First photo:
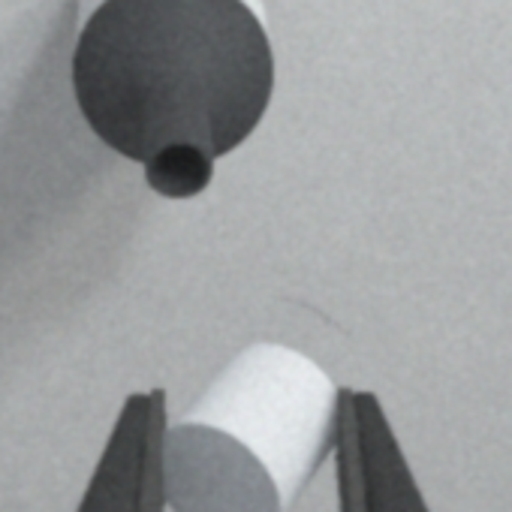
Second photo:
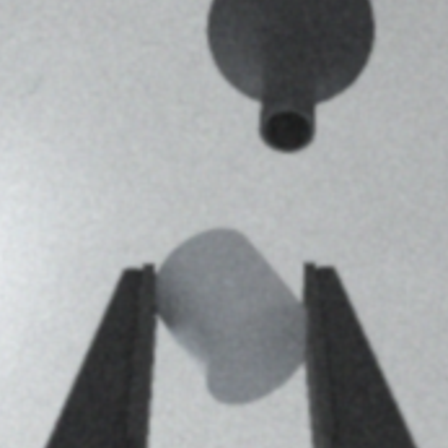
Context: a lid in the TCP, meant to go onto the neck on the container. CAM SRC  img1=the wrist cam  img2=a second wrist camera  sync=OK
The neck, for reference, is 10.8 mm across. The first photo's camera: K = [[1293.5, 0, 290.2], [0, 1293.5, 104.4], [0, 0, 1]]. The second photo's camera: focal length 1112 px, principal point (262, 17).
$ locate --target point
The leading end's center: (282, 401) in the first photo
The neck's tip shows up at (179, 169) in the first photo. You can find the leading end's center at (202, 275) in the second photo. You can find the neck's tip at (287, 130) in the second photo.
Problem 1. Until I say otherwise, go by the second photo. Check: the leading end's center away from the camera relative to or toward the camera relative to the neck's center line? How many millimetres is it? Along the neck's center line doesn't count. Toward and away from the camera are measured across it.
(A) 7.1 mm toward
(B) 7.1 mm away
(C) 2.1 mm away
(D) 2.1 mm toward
A

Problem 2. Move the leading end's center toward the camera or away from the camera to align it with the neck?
Away
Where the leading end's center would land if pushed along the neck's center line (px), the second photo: (225, 93)
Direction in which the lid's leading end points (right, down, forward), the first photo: [0.44, -0.37, 0.82]
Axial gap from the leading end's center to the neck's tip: 47.7 mm
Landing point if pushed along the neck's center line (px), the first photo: (253, 210)

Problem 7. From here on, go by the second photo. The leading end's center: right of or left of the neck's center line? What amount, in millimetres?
Left, 11.9 mm

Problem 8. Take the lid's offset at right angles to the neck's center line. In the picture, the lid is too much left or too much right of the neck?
Too much left
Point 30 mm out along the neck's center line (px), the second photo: (283, 238)
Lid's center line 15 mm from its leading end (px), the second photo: (253, 343)

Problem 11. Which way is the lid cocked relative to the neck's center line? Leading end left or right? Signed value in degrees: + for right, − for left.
-32

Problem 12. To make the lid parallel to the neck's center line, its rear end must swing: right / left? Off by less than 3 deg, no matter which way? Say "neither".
Left

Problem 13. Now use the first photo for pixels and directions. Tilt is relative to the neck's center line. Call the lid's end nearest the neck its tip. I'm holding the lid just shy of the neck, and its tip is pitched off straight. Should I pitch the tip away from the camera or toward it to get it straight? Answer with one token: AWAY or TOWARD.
TOWARD
